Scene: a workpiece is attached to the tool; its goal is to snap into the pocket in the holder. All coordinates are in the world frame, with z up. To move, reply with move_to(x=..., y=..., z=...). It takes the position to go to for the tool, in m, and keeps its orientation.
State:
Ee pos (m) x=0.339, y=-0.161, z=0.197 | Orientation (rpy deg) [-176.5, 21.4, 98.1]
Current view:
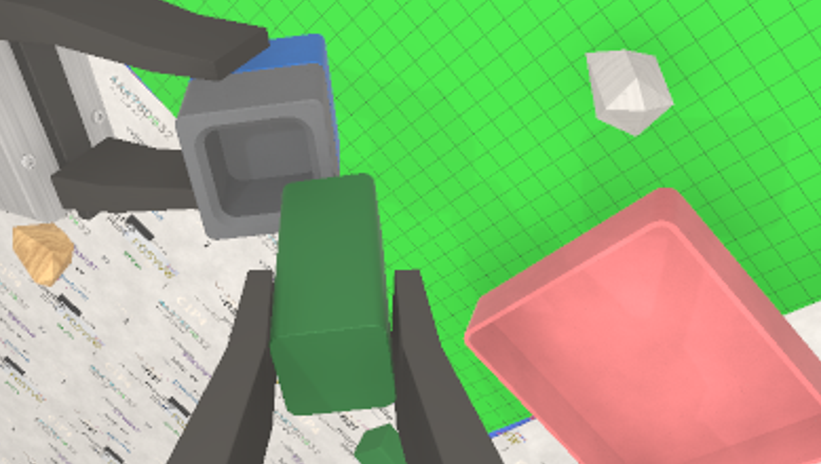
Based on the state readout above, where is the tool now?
x=0.339, y=-0.161, z=0.197
